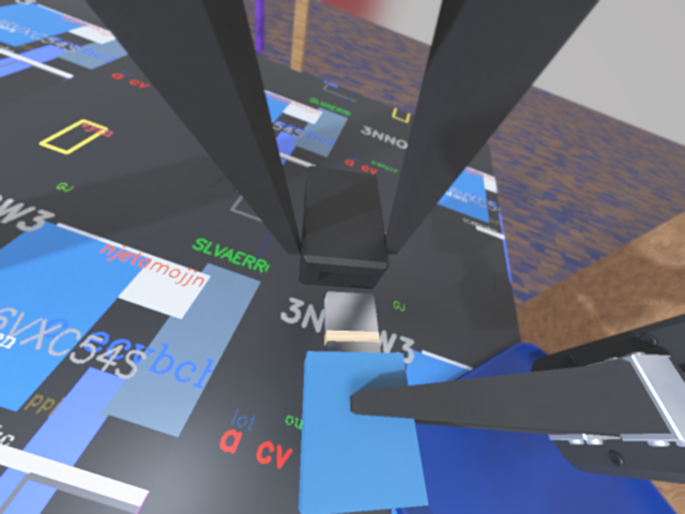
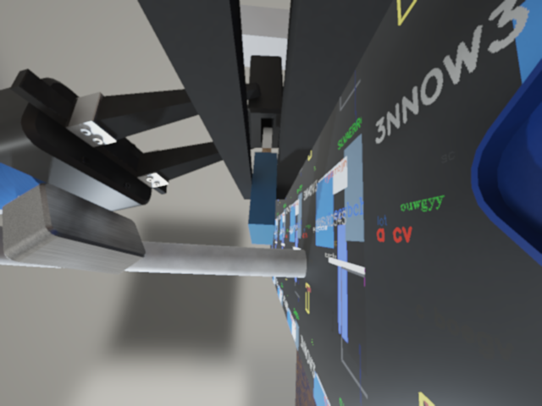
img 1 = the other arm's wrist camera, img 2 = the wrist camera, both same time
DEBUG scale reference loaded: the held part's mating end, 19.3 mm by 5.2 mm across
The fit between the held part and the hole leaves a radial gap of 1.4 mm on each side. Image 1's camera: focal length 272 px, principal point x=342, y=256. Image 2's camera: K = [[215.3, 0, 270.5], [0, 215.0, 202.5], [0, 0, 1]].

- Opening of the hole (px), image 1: x=344, y=278
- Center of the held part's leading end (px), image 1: x=349, y=295
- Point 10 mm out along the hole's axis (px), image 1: x=345, y=300
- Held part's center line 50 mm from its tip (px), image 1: x=358, y=443
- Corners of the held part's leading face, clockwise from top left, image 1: x=328, y=291, x=372, y=294, x=369, y=299, x=326, y=297
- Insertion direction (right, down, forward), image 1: [-0.03, -0.84, 0.55]
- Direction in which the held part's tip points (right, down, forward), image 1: [-0.04, -0.81, 0.59]
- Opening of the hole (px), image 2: x=266, y=131
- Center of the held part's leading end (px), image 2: x=267, y=138
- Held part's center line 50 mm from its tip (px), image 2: x=263, y=210
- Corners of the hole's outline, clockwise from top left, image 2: x=260, y=117, x=273, y=118, x=271, y=142, x=260, y=142
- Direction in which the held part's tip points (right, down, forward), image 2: [0.04, -0.90, 0.43]
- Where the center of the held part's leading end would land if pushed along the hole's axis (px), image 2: x=267, y=129
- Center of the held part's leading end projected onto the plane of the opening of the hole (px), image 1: x=348, y=279
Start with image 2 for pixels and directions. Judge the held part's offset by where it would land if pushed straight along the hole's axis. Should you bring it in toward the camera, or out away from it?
Out away from it
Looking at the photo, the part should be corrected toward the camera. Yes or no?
No
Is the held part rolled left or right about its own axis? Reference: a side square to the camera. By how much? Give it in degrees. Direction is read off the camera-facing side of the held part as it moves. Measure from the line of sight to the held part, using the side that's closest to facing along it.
Left, 1.6°
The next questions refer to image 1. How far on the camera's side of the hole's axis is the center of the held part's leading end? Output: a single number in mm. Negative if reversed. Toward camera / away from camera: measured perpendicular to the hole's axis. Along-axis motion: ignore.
-1
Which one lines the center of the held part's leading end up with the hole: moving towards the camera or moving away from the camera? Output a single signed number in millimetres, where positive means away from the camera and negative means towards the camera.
-1
